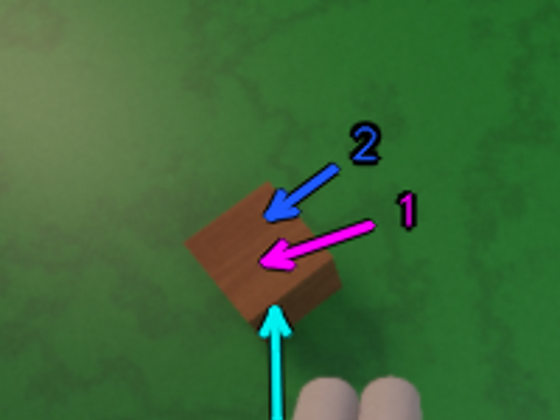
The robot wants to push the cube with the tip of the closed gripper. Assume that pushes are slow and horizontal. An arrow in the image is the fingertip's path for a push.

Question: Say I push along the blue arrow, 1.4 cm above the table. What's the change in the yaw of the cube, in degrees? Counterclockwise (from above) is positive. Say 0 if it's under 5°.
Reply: 26
